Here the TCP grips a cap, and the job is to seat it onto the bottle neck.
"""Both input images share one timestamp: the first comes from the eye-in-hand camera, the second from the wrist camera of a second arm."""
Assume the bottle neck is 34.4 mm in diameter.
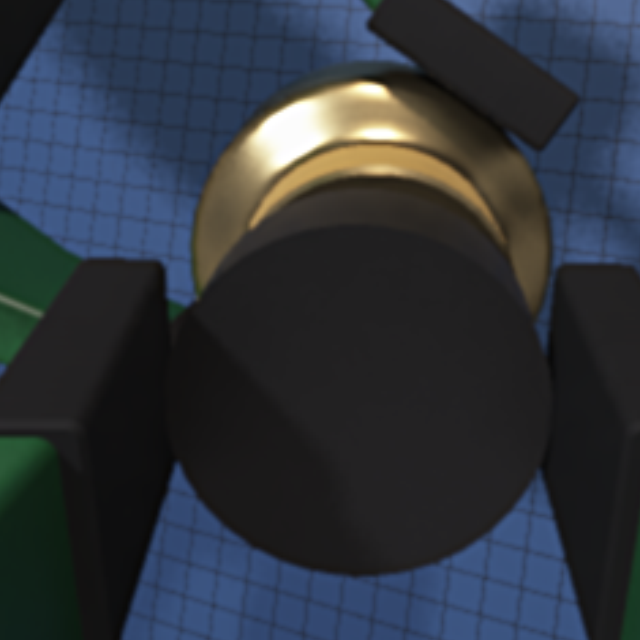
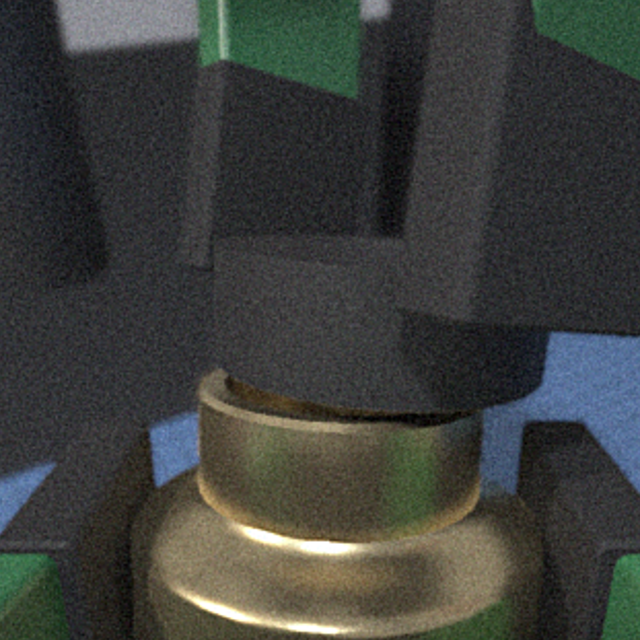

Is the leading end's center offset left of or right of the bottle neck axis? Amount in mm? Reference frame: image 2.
right, 4.1 mm
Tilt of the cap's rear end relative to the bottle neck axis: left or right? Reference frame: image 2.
right
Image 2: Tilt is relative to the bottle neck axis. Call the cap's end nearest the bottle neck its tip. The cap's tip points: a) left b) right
a
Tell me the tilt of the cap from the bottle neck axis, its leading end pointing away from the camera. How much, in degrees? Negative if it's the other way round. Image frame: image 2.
2
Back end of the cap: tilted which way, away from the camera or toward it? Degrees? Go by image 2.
Toward the camera, 2°
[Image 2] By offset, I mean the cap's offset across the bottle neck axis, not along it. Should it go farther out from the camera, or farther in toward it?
Farther in toward the camera, 1.7 mm.
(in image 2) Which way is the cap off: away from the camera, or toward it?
away
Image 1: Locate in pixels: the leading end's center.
[365, 351]
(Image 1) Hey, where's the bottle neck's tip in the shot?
[374, 309]
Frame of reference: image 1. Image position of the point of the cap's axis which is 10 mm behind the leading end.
[360, 393]
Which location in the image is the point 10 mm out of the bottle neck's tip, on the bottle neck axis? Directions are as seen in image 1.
[375, 346]
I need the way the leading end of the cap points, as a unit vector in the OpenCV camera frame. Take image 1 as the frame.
[0.00, -0.25, 0.97]
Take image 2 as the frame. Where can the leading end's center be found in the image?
[376, 360]
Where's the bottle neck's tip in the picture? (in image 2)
[342, 381]
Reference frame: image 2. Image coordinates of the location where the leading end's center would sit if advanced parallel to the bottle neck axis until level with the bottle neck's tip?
[375, 379]
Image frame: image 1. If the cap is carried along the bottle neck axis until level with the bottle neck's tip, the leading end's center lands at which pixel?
[365, 342]
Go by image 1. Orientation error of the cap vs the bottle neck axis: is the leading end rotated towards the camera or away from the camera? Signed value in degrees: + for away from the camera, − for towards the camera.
0
